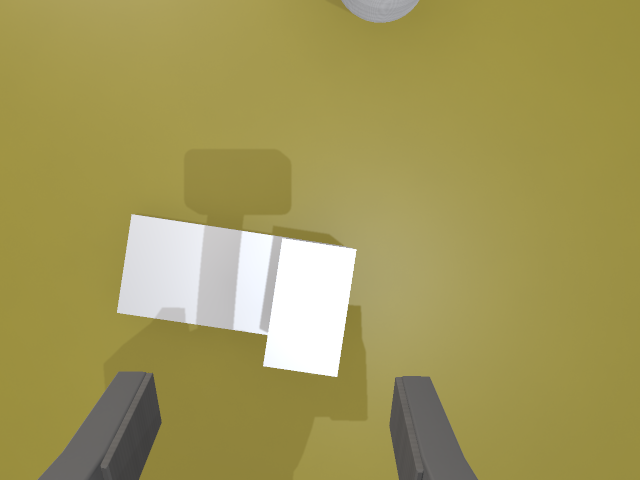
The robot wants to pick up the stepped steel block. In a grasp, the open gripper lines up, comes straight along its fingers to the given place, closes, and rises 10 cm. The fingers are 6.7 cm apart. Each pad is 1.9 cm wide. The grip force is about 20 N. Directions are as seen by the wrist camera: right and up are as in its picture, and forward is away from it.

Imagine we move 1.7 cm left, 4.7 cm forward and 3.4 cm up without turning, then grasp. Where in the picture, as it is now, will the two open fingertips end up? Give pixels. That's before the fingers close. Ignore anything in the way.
(160, 267) and (330, 271)

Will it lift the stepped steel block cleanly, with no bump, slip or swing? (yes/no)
no

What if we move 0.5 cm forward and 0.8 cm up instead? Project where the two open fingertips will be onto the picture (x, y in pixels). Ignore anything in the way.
(163, 363) and (389, 367)

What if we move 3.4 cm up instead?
(158, 279) and (391, 283)

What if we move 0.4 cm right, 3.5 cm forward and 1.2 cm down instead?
(202, 397) and (386, 400)
